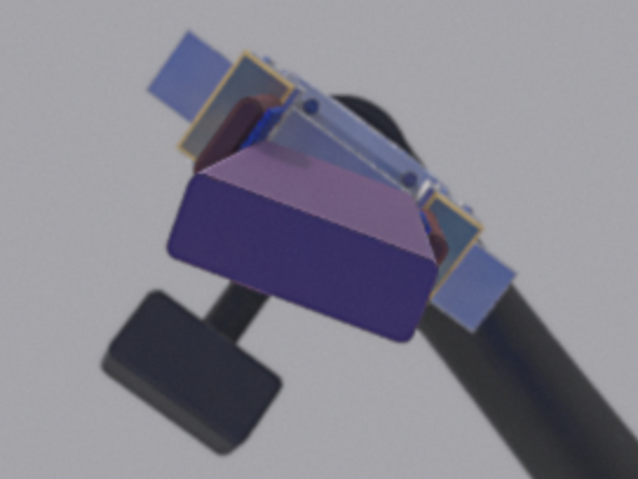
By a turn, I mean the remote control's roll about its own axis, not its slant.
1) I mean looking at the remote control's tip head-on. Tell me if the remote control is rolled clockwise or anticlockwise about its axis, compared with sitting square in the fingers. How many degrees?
Anticlockwise, 16 degrees

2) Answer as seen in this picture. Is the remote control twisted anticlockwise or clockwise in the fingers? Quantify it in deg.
Anticlockwise, 16 degrees
